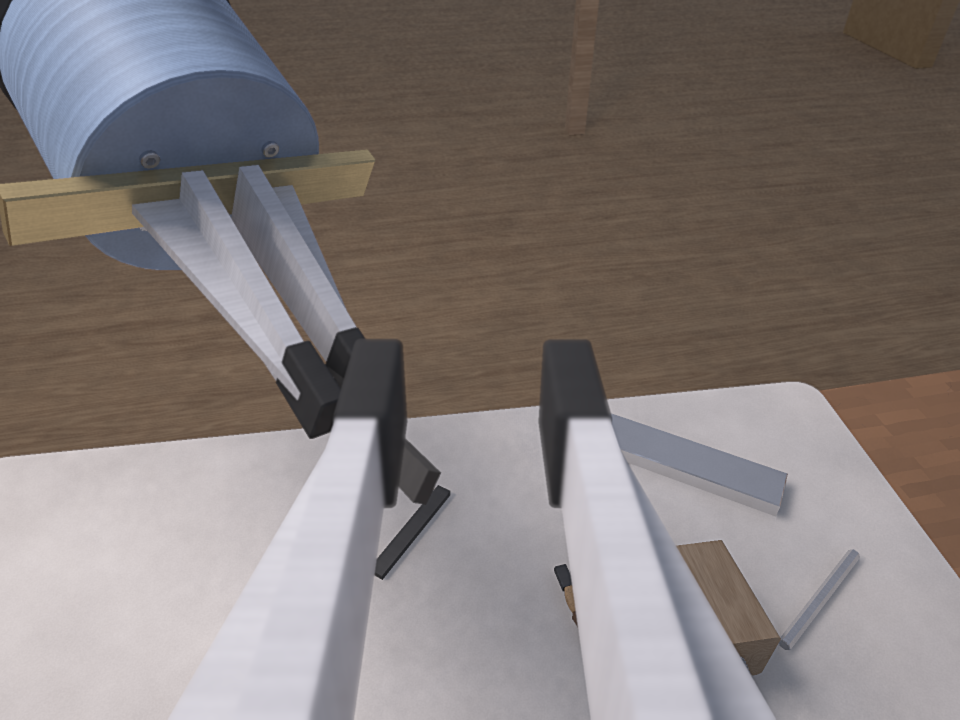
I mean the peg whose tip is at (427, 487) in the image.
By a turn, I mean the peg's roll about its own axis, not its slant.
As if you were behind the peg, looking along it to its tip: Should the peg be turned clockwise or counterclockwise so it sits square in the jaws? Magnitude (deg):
Clockwise, 29°
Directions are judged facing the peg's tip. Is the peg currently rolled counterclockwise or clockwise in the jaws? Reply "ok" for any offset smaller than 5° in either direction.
Clockwise
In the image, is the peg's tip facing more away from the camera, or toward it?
Toward
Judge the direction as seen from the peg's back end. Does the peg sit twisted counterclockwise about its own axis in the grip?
Yes
